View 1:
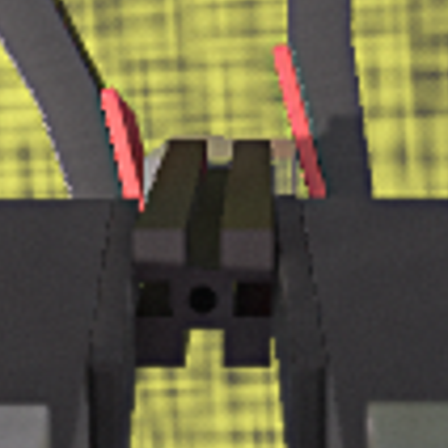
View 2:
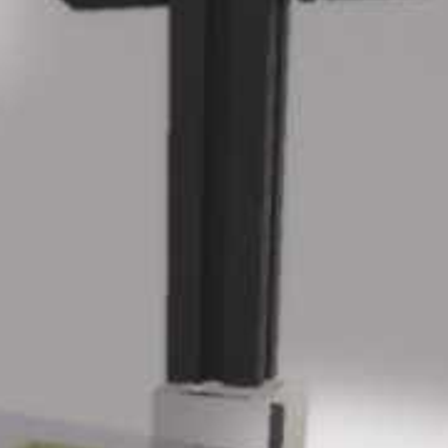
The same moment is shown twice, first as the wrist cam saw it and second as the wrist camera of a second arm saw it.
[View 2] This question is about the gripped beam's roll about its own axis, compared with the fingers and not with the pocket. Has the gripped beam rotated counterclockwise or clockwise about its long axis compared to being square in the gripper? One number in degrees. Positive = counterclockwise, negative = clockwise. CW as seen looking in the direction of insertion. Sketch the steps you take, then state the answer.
Across its leading end, its midline runs from (178, 377) to (267, 382)
Square in the fingers, that would run from (178, 377) to (267, 382)
So it's rolled about 0°
Answer: 0
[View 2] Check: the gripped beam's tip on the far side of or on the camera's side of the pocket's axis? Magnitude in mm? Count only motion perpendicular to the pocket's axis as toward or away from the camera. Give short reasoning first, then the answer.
Leading end at (222, 379), pocket at (234, 384)
Gap along the axis ≈ 1.3 mm
Pushed straight in, it lands at (222, 391)
Its miss has a component of 7.7 px towards the camera
Scale that way ≈ 1.84 px/mm
Offset = 7.7 / 1.84 = 4.2 mm
Answer: 4.2 mm to the camera's side
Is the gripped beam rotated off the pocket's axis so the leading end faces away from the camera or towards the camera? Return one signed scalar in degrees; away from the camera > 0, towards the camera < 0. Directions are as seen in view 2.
-3
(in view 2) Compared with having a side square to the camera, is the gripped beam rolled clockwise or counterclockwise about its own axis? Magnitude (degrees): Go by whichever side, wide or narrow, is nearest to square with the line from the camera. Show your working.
Across its leading end, its midline runs from (178, 377) to (267, 382)
Square to the camera, that would run from (176, 378) to (268, 380)
So it's rolled about 14° clockwise
Answer: 14 degrees clockwise
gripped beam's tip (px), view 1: (220, 189)
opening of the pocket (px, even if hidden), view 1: (218, 232)
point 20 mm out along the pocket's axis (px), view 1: (205, 256)
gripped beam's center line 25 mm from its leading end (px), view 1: (214, 230)
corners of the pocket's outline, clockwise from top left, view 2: (176, 389), (201, 372), (289, 380), (270, 398)
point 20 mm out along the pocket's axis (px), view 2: (243, 196)
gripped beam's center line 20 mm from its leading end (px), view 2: (227, 184)
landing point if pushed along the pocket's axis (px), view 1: (221, 188)
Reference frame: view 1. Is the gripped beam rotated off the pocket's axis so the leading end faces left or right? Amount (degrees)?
2 degrees left
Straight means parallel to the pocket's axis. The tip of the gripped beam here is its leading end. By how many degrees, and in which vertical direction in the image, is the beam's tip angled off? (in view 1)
3° up
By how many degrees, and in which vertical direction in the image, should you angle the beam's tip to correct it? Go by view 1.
3° down
